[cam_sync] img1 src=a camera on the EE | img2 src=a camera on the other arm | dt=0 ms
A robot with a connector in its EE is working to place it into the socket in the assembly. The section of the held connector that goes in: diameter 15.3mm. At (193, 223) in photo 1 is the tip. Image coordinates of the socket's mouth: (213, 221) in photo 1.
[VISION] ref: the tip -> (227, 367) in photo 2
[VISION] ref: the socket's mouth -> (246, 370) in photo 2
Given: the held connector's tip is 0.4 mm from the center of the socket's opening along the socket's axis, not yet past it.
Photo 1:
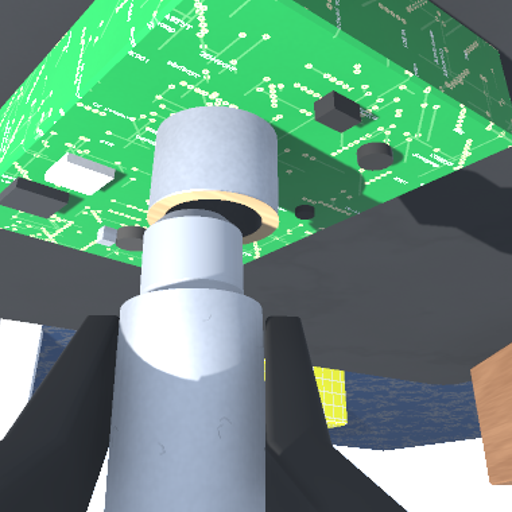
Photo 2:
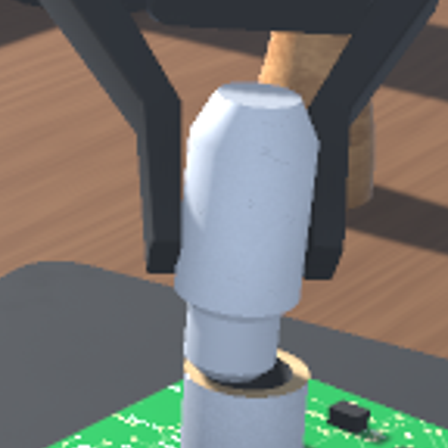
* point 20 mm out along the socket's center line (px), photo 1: (207, 351)
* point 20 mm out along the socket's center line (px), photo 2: (254, 259)
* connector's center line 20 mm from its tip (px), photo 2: (240, 257)
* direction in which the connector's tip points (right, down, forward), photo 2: [-0.06, 0.94, 0.32]
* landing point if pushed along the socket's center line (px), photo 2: (227, 369)
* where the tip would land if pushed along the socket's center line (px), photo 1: (193, 221)

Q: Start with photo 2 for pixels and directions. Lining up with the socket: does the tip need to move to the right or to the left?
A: right

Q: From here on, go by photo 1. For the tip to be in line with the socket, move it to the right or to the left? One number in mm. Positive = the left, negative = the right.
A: -3.1

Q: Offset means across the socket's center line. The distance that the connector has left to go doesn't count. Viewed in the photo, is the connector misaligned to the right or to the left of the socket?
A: Left

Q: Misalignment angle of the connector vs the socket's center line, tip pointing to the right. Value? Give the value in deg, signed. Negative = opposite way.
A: -2
